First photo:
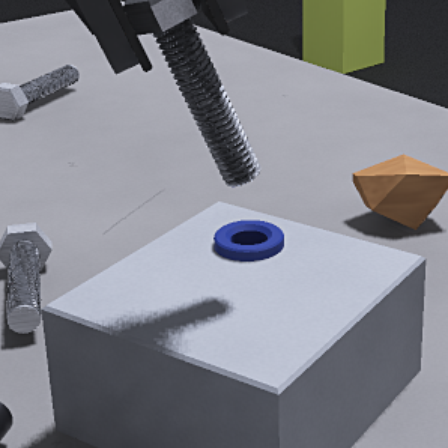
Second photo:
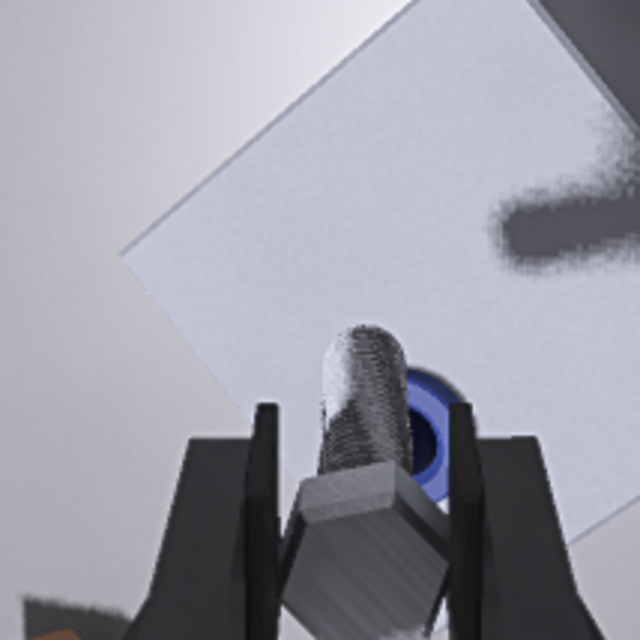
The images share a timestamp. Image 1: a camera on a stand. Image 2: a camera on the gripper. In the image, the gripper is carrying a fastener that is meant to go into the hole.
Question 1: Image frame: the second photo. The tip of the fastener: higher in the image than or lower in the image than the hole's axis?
Higher
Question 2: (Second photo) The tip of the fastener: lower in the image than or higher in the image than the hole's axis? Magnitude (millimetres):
18.7 mm higher
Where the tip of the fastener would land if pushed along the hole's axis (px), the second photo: (443, 287)
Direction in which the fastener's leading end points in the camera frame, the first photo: [0.34, 0.82, 0.47]
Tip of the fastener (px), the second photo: (365, 362)
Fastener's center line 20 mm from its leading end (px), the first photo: (202, 89)
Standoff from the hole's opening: 22.6 mm
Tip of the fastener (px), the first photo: (243, 176)
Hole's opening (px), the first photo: (248, 234)
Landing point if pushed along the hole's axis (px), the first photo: (246, 276)
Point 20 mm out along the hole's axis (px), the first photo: (246, 151)
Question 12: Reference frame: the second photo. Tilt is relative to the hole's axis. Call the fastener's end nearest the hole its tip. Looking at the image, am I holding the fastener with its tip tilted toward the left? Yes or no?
Yes
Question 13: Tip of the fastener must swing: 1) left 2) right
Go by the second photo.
2
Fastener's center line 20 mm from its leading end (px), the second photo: (365, 454)
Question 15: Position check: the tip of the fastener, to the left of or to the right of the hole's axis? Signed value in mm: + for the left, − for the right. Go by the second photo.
-5.2
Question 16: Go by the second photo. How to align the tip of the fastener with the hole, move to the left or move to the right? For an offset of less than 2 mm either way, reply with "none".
Left
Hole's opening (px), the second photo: (398, 444)
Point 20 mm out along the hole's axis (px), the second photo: (328, 523)
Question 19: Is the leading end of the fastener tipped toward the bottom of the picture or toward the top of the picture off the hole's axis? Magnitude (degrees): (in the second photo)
0.9° up
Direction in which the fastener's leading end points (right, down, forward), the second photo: [-0.03, -0.25, 0.97]
